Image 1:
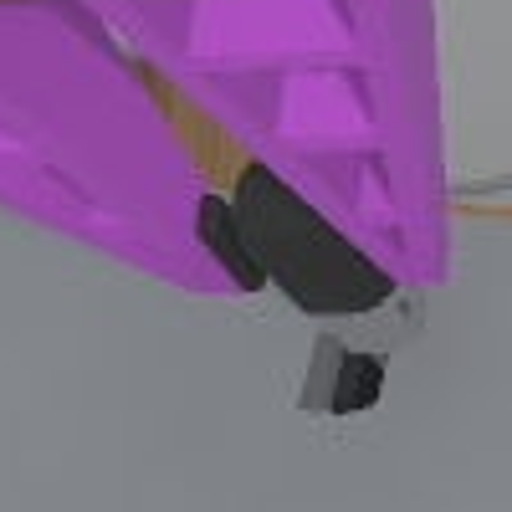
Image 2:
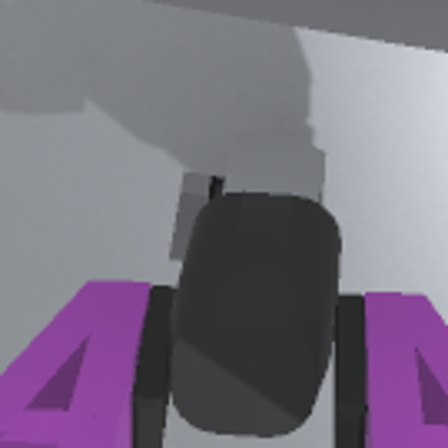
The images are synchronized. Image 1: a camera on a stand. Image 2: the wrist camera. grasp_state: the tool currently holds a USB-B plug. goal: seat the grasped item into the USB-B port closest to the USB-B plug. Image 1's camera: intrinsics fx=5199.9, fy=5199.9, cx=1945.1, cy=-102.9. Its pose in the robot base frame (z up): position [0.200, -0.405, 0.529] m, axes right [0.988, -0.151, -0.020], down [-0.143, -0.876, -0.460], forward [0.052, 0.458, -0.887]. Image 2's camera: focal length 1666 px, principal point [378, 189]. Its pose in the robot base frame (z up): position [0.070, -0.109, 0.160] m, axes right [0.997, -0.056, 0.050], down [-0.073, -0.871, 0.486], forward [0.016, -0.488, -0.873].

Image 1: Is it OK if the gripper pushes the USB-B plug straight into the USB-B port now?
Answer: Not yet. Swing the USB-B plug's tail end 5° right, pivoting on its tip. Roll it 8° clockwise, as seen from its tail end. Shift the USB-B plug 4.5 mm left and 5.6 mm down in the image. Then guide it straight in.
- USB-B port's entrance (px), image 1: [345, 374]
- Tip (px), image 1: [391, 317]
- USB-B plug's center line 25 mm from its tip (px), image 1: [298, 214]
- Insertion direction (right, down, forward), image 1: [0.02, 0.46, 0.89]
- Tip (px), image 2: [280, 177]
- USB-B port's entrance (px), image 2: [223, 223]
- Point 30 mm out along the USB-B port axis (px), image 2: [209, 442]
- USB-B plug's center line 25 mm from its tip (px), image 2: [249, 344]
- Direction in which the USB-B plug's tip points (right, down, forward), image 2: [0.03, -0.47, 0.88]
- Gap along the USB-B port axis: 1.6 mm
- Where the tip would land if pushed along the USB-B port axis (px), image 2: [280, 168]
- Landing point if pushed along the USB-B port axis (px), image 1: [396, 323]
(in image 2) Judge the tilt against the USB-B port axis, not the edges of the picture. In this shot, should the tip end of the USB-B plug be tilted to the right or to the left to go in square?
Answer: It should be tilted to the left.
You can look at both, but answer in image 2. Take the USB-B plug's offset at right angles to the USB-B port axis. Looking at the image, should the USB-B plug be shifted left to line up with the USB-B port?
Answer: Yes
